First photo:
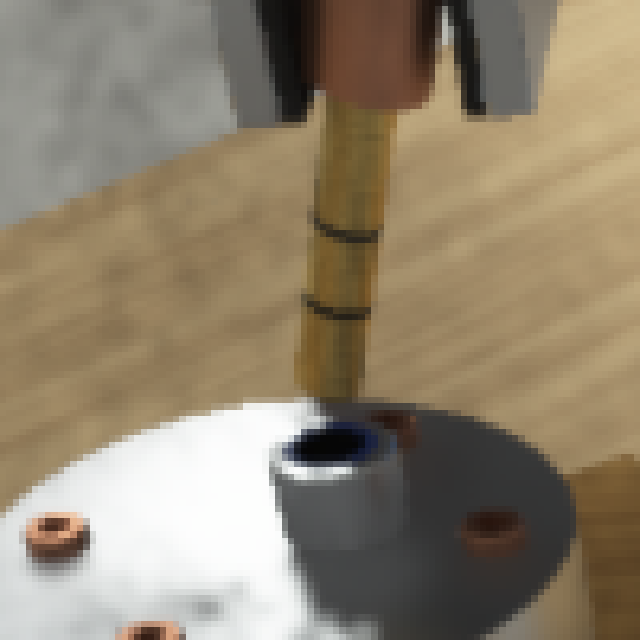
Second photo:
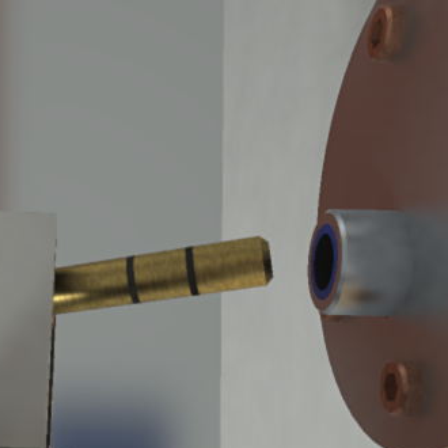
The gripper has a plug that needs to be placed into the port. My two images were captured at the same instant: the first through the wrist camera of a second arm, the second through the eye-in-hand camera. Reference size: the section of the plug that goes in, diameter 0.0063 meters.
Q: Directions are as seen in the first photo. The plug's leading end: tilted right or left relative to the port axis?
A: left
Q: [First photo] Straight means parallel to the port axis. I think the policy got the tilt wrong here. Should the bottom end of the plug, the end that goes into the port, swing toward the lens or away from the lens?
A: toward
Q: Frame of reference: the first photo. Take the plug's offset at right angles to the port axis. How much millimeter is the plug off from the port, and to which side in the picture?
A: 1 mm to the right
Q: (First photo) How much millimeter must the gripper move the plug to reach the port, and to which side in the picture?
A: 1 mm to the left
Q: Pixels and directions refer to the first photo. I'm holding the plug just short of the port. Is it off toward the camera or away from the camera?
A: It's off toward the camera.
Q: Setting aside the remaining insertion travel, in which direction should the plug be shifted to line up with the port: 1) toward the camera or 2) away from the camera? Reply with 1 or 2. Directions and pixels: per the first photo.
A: 2
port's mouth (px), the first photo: (329, 446)
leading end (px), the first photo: (326, 392)
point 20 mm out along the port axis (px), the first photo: (287, 241)
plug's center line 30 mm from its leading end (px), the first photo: (364, 78)
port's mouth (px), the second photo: (323, 262)
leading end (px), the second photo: (270, 259)
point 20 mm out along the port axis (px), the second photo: (157, 258)
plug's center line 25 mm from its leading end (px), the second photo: (76, 288)
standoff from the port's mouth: 6 mm
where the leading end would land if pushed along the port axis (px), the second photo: (320, 260)
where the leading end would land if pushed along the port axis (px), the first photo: (338, 450)
